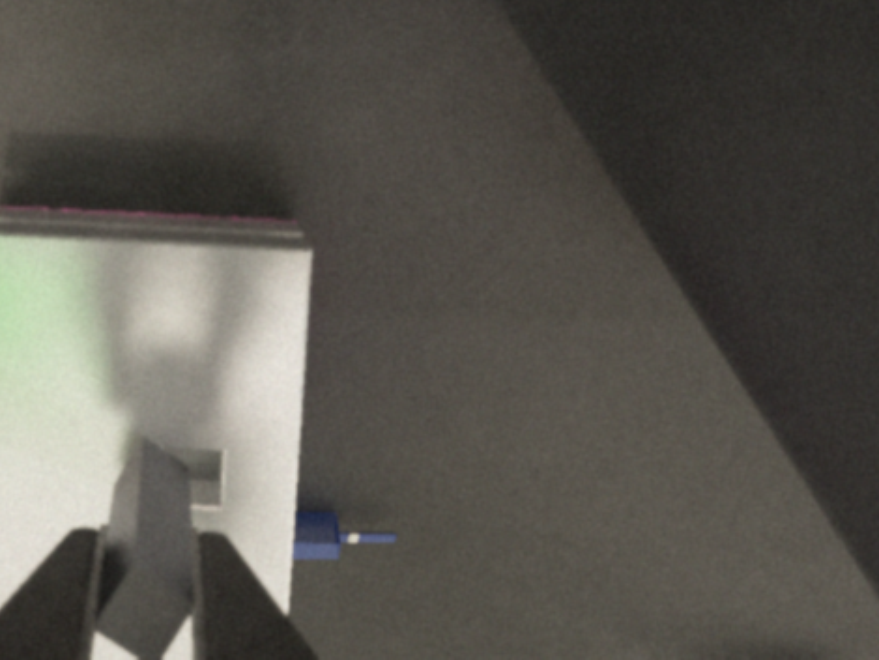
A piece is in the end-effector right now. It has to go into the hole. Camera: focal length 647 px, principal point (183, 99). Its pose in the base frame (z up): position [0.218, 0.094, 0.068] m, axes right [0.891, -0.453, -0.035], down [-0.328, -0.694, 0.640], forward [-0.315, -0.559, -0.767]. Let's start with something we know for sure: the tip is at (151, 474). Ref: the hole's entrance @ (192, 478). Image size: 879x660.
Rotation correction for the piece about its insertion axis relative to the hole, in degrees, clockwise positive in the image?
-30
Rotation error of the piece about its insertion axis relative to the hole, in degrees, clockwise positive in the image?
+30
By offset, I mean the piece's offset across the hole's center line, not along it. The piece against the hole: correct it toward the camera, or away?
away
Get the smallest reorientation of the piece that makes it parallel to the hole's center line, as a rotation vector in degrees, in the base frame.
[5, -4, 1]
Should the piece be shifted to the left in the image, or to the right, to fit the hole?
It should be shifted to the right.
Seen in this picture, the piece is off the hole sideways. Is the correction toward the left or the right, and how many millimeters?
Toward the right, 5.4 mm
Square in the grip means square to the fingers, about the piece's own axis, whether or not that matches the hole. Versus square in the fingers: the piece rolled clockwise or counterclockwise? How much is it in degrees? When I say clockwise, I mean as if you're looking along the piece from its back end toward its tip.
Clockwise, 30 degrees
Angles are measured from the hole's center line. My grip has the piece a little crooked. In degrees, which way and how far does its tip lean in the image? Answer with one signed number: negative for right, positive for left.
2°
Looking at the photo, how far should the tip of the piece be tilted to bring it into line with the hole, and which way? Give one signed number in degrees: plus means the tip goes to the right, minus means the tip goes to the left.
2°
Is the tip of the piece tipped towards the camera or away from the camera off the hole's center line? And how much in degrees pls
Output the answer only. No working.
Away, 6 degrees
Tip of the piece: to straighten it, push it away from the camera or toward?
Toward
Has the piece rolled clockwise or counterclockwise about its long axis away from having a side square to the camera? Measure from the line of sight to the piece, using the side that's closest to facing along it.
Clockwise
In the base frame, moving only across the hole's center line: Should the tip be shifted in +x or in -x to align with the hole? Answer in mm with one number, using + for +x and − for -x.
4.3
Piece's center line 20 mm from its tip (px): (145, 586)
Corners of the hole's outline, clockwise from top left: (163, 447), (224, 450), (221, 508), (160, 505)
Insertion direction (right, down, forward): [0.01, -0.09, 1.00]
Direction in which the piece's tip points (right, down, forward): [-0.02, 0.02, 1.00]
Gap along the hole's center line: 1.4 mm
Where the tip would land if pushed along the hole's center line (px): (152, 467)
